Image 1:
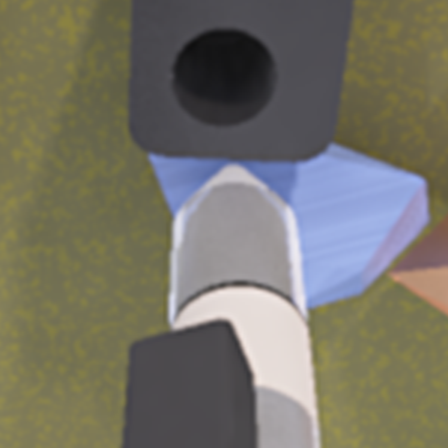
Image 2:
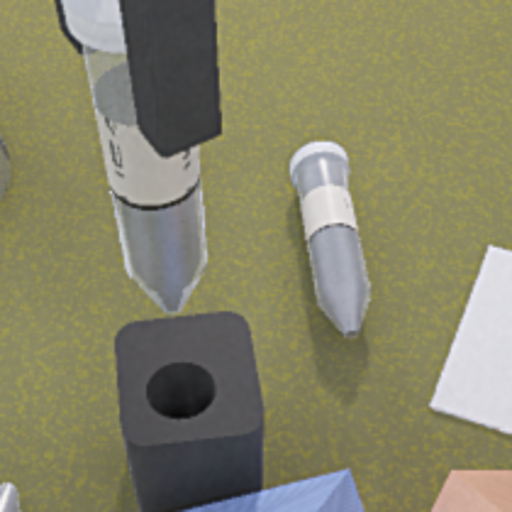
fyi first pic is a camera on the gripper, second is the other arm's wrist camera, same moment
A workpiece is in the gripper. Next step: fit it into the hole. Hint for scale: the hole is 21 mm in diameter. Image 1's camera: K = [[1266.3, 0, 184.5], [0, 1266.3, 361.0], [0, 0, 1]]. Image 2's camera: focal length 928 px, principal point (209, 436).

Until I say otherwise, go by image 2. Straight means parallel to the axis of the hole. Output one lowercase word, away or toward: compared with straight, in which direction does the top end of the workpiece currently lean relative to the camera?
toward

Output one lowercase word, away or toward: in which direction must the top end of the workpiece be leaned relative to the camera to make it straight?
away

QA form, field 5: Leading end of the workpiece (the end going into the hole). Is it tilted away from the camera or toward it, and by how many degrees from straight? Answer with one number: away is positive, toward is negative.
2°
